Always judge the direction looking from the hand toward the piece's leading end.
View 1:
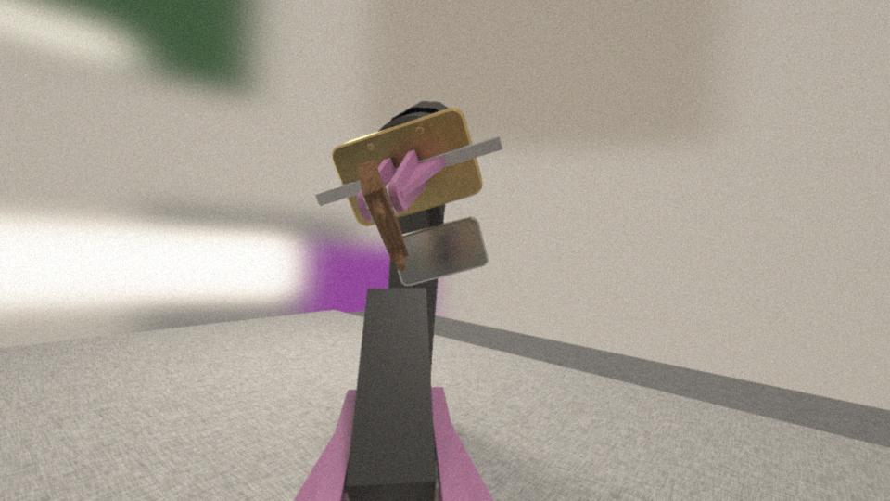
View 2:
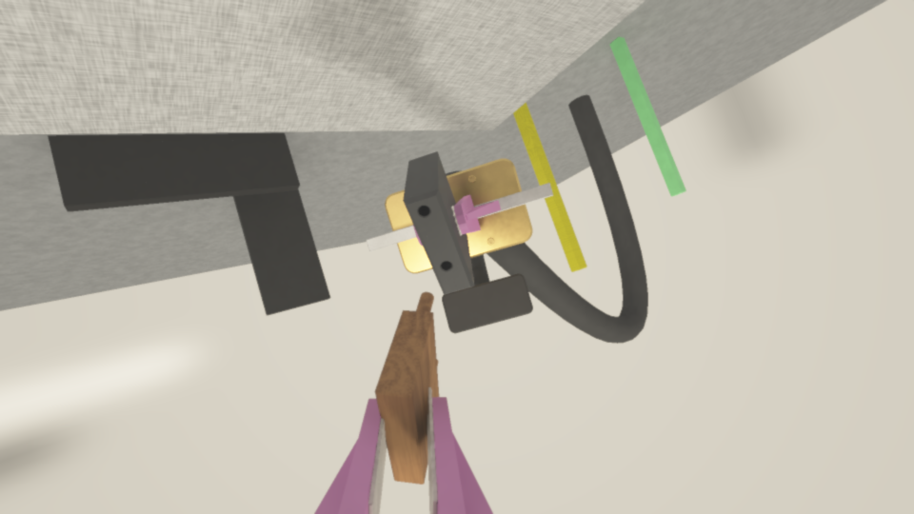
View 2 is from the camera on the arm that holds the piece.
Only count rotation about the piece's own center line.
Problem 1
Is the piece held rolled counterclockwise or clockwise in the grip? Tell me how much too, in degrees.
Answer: counterclockwise, 5°
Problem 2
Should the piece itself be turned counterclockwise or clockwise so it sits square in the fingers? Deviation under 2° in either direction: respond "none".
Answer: clockwise
